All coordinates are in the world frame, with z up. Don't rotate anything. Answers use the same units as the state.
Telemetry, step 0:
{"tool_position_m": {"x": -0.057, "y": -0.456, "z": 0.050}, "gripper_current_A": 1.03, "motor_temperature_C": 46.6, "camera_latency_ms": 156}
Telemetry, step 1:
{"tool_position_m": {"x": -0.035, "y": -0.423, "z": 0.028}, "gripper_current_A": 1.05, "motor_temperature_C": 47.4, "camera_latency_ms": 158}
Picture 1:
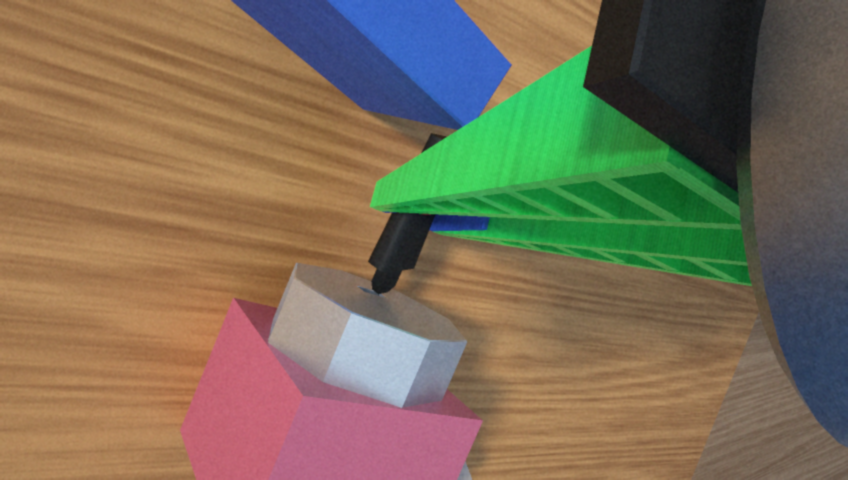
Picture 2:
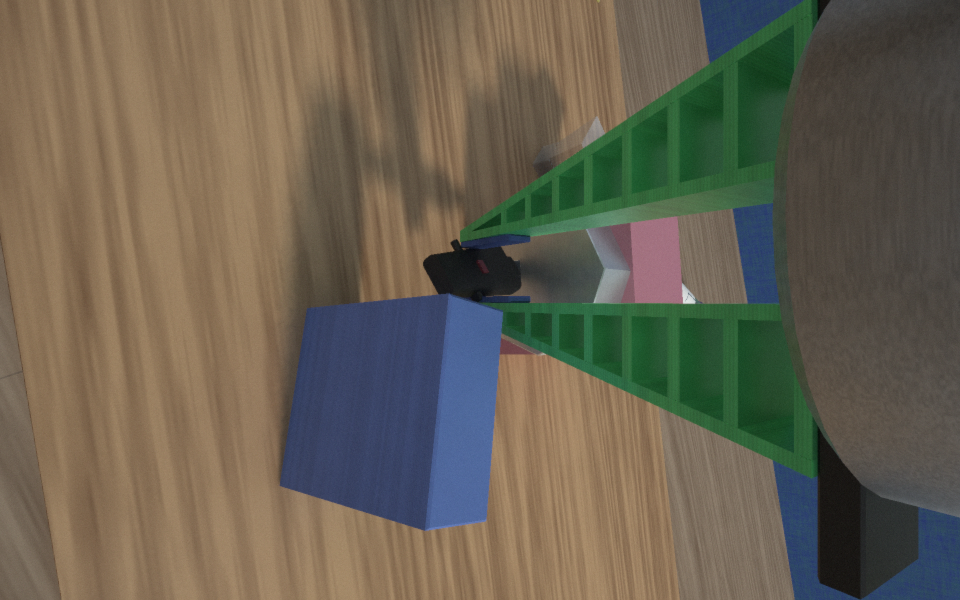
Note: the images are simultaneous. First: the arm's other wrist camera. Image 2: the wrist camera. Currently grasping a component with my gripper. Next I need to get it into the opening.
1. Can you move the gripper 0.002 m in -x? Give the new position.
{"x": -0.037, "y": -0.423, "z": 0.028}
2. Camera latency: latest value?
158 ms
